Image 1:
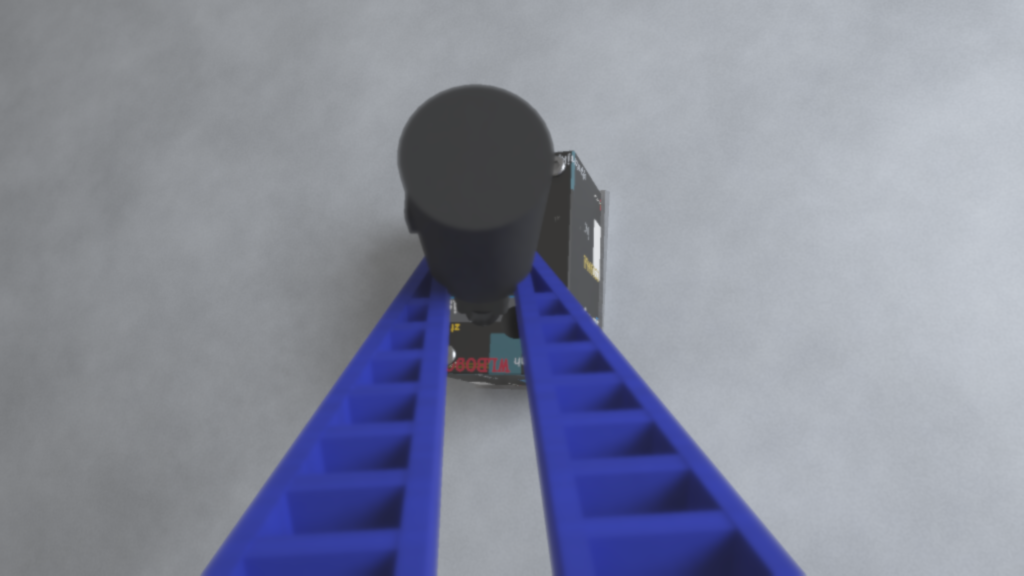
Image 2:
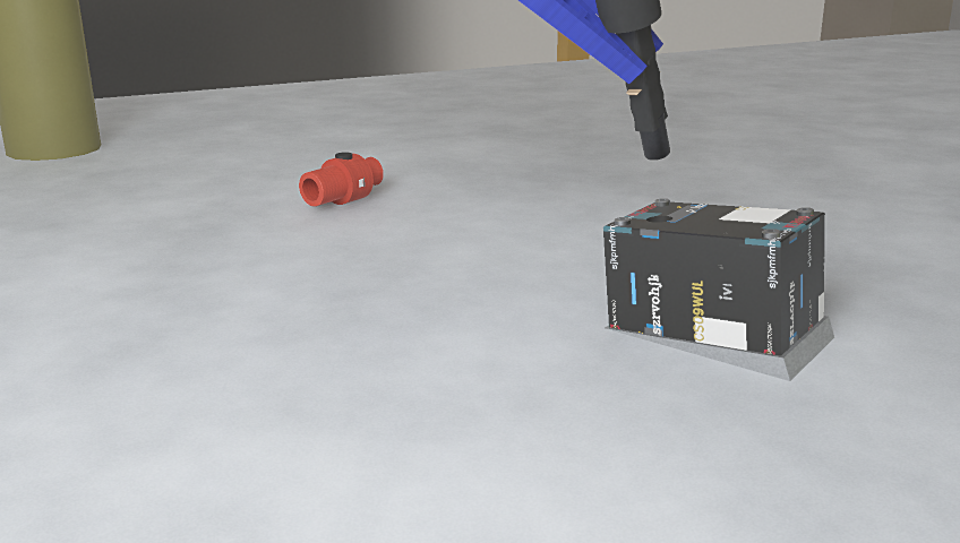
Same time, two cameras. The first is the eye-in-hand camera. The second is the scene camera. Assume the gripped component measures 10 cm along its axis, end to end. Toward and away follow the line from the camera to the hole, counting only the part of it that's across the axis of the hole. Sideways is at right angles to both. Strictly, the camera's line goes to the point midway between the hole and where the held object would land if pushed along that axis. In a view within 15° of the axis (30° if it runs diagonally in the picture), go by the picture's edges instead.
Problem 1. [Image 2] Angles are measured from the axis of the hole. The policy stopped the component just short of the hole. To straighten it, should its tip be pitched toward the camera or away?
Its tip should be pitched toward the camera.

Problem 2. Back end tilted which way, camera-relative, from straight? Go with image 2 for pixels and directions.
Toward the camera.

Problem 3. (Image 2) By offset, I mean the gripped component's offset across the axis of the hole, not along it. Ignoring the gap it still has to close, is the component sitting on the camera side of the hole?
No

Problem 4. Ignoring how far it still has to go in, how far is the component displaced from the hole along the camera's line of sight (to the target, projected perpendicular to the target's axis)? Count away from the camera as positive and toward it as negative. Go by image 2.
+1.3 mm

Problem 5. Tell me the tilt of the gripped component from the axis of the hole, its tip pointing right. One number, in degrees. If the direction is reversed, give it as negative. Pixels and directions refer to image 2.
8

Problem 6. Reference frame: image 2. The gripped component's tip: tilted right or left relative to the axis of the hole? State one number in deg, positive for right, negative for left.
8
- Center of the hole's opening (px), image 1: (516, 322)
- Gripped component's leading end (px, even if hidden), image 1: (482, 308)
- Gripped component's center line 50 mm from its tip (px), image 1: (480, 256)
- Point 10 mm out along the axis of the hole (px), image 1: (506, 316)
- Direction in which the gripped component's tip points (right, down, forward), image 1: [-0.03, 0.24, 0.97]
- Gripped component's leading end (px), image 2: (657, 153)
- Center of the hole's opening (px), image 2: (659, 219)
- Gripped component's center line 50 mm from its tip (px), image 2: (633, 32)
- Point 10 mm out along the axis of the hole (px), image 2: (658, 193)
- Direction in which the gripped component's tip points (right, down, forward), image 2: [0.28, 0.79, 0.54]
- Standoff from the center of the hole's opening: 25.4 mm
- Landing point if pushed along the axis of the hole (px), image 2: (660, 218)
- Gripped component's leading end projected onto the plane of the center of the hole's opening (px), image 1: (512, 323)

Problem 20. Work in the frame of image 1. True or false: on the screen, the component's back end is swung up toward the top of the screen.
True

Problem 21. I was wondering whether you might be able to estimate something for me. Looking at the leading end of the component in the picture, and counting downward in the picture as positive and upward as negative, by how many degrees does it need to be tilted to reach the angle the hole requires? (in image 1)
-11°
